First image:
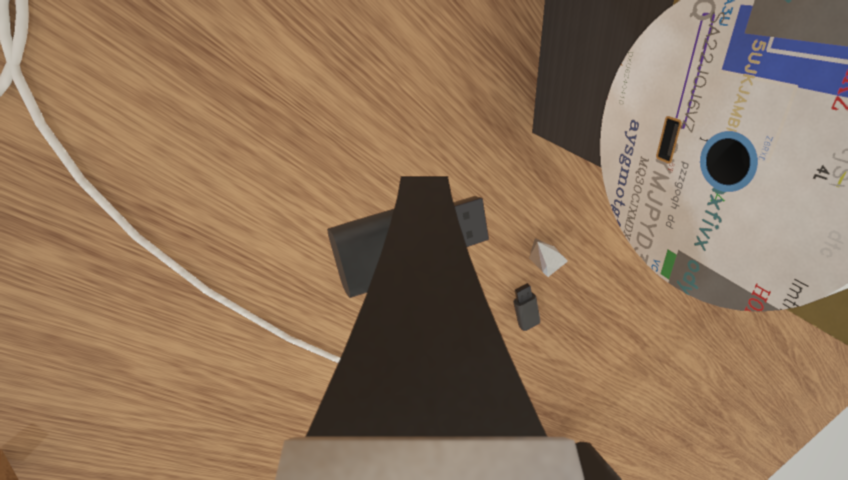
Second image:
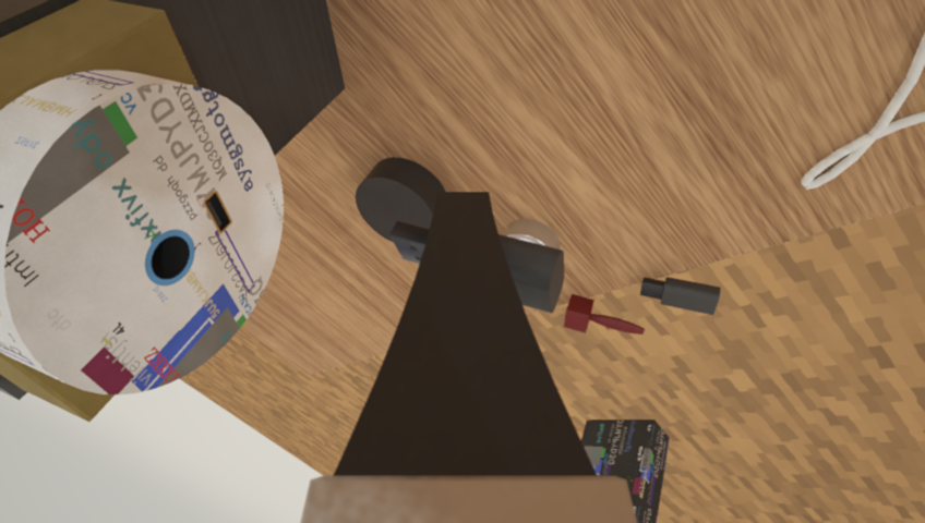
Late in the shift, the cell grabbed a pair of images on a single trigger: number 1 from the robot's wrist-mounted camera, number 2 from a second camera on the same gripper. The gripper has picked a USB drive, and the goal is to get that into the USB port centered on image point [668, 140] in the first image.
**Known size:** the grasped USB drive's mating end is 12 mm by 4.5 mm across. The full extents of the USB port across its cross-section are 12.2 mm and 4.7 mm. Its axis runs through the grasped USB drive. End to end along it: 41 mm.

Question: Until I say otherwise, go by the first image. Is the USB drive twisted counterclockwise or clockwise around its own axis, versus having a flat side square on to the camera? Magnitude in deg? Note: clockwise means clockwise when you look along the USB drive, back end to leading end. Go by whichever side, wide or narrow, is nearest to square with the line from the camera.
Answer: 19° clockwise

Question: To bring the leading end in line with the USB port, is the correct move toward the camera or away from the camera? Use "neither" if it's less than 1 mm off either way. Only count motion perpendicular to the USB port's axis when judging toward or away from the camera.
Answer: Toward

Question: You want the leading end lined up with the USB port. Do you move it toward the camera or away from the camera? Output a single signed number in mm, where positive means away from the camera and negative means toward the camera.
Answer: -5

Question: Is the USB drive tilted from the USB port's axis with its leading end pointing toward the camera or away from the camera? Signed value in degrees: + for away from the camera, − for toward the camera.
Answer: 0

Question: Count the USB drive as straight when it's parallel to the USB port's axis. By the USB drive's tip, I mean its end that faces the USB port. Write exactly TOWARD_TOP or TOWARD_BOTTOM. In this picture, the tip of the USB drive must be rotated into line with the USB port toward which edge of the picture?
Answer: TOWARD_BOTTOM

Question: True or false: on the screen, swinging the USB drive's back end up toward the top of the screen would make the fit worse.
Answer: False

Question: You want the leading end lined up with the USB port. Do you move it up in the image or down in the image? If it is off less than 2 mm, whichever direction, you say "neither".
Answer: Up

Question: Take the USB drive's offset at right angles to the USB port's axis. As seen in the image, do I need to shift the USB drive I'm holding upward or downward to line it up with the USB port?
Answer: upward

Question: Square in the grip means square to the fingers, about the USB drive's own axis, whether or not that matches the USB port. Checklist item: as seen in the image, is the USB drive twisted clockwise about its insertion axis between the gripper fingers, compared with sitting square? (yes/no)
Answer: No

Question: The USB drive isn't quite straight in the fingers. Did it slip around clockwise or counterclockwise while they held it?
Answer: It slipped around counterclockwise, 23 degrees.

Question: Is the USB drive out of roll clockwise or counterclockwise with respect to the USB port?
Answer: Counterclockwise

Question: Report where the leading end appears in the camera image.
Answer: (482, 217)

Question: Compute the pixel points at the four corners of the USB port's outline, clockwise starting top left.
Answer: (667, 117), (680, 122), (669, 161), (657, 156)

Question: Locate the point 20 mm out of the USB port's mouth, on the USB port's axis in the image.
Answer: (615, 150)

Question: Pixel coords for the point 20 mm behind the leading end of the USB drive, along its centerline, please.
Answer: (415, 239)

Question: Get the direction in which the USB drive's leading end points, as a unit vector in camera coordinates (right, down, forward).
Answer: [0.91, -0.30, 0.30]

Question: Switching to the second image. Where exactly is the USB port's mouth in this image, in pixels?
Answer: (218, 212)

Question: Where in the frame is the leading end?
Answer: (399, 240)

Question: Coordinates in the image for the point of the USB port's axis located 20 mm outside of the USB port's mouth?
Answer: (273, 229)

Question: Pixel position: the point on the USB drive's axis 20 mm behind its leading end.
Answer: (472, 260)

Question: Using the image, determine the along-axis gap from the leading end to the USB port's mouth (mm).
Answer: 63

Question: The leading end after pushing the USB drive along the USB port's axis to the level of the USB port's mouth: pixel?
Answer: (201, 183)

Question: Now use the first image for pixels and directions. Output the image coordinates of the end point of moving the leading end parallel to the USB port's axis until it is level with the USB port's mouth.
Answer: (660, 176)
